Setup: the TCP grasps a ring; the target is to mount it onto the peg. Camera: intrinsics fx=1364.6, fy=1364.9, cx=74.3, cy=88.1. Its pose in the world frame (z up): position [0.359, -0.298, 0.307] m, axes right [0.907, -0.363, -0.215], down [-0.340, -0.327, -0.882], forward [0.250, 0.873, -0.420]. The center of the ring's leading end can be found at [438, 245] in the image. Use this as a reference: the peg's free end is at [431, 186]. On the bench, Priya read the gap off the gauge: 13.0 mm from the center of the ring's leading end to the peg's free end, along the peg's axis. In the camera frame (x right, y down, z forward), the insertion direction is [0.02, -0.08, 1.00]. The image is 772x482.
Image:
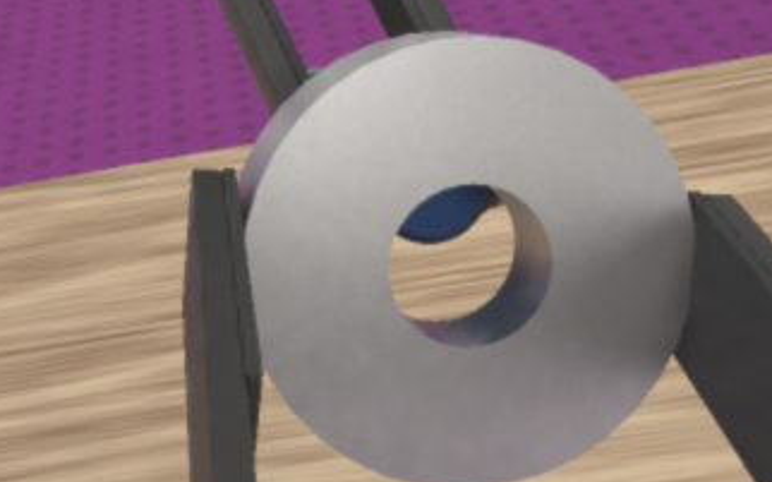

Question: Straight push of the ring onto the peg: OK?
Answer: Not yet. Swing the ring's rear end 4° to the left, pivoting on its leading end. Move the ring 2.3 mm to the right and 5.0 mm toward the top of the picture. Then push it straight on.

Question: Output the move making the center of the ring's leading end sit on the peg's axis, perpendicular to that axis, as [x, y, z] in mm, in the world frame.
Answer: [3.6, 0.4, 4.1]

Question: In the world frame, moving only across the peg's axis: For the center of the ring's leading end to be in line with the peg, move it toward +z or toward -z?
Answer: +z

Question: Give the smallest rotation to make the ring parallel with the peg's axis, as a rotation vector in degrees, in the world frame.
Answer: [-1, -1, -3]

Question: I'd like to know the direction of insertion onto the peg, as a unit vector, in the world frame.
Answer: [0.29, 0.89, -0.35]
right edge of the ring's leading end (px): [648, 243]
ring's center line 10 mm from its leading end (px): [466, 263]
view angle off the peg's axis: 16°
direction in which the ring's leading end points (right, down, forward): [-0.05, -0.09, 0.99]
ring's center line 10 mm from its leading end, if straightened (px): [461, 263]
